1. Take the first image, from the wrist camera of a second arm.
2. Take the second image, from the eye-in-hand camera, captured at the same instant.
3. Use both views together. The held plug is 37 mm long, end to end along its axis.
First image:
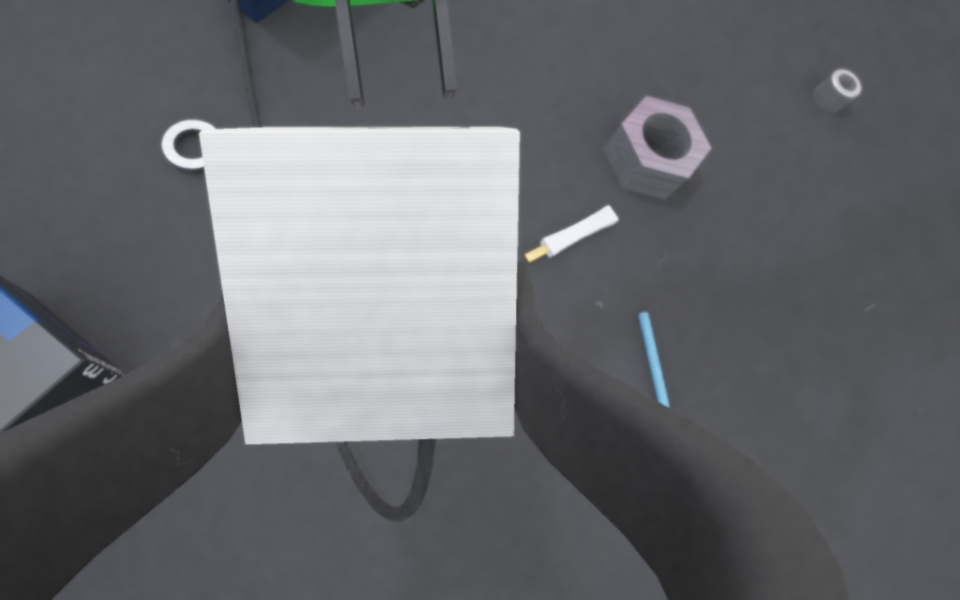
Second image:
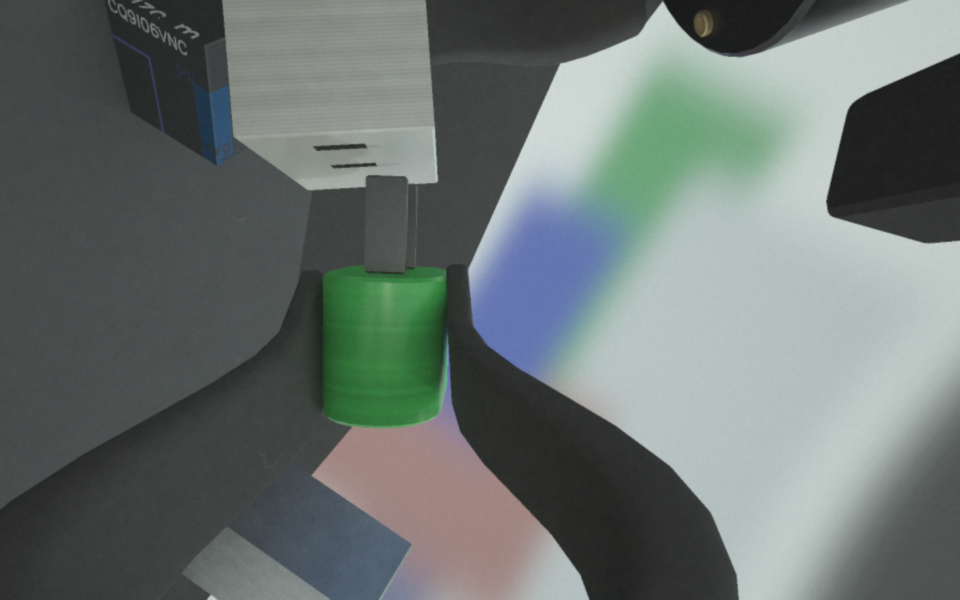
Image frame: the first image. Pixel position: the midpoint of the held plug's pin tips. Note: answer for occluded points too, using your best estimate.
(404, 100)
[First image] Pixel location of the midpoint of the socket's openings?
(419, 128)
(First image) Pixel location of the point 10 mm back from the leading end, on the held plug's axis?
(394, 22)
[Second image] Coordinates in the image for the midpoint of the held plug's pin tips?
(393, 179)
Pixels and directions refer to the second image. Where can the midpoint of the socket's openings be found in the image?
(347, 157)
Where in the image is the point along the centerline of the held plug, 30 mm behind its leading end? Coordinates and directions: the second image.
(390, 358)
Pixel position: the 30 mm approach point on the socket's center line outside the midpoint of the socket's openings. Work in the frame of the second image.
(361, 342)
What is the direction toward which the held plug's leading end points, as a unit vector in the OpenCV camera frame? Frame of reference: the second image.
[0.04, -0.99, -0.12]
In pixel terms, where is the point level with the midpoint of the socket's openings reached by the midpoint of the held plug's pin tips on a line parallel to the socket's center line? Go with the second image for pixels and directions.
(392, 156)
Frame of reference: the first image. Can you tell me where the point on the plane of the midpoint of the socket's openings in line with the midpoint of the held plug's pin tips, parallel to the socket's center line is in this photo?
(405, 128)
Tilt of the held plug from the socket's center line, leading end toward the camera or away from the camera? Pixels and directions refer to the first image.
toward
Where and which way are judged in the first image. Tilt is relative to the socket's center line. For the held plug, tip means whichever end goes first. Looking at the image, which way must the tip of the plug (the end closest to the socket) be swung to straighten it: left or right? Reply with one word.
left
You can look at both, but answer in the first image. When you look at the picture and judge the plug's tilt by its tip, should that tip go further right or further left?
The tip should go further left.
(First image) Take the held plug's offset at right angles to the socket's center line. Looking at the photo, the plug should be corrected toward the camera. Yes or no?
No
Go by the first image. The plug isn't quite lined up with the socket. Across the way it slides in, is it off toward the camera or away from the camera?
toward
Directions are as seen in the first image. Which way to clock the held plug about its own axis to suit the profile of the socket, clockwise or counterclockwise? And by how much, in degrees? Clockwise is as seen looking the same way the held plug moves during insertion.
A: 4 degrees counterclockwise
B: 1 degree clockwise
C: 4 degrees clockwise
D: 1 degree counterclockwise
C
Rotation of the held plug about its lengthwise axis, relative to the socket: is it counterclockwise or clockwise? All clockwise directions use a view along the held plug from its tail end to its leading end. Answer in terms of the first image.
counterclockwise
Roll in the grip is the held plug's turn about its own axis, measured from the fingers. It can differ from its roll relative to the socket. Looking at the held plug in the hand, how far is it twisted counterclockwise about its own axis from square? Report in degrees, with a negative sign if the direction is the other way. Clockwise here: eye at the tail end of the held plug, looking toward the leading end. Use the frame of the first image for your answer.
3
